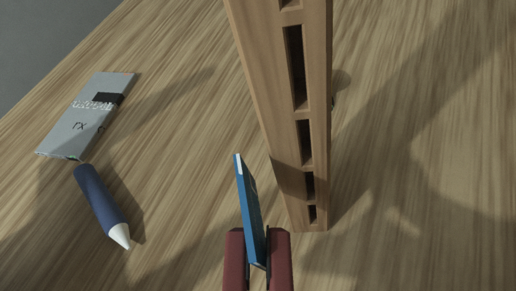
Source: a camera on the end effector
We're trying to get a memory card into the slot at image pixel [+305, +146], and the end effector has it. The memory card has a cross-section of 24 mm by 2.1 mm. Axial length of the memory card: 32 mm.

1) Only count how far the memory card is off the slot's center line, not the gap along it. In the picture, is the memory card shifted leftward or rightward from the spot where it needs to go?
It's shifted leftward.

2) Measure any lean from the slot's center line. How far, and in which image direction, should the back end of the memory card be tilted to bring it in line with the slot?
11° to the left

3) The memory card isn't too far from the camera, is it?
Yes, it is.

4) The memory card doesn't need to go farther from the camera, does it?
No, it doesn't.

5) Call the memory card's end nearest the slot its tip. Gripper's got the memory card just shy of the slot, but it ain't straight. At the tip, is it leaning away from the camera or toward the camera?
Toward

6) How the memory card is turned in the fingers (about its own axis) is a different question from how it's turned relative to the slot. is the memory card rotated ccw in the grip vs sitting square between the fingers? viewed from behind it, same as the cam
yes

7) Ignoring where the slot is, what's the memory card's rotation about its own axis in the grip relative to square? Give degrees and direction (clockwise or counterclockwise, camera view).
12° counterclockwise

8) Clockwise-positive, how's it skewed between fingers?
-12°
